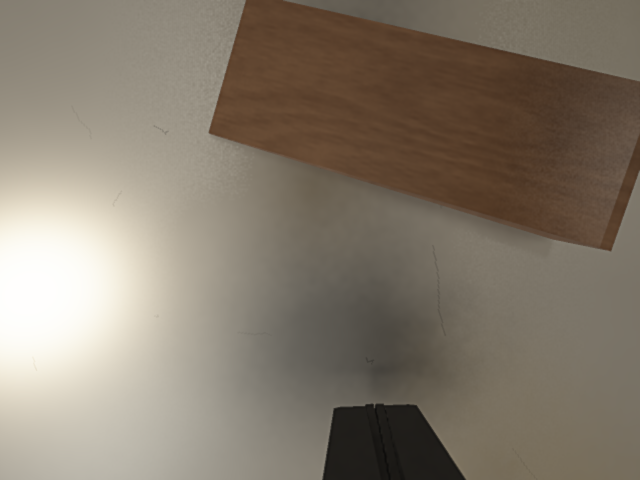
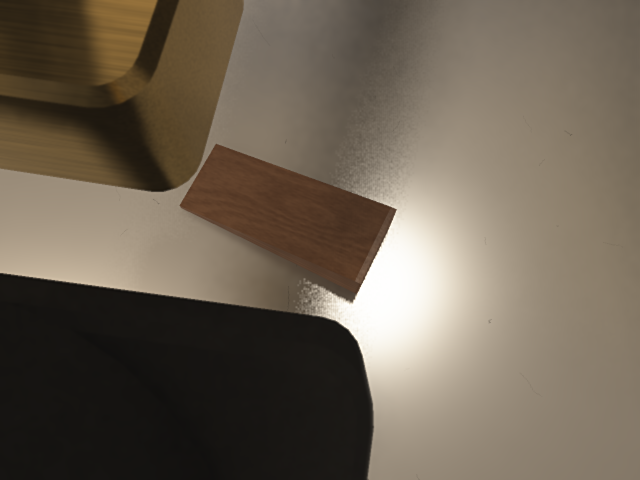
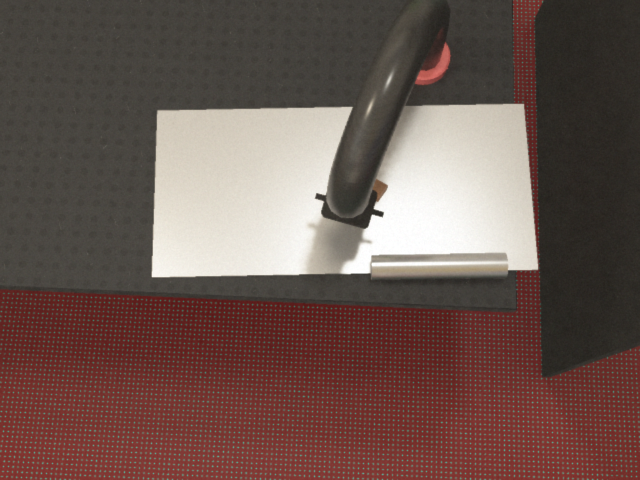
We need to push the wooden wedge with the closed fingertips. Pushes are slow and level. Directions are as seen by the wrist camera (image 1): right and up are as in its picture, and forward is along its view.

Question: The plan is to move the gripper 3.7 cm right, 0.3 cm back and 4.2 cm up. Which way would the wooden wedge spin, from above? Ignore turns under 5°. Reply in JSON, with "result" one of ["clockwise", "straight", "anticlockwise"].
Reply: {"result": "anticlockwise"}
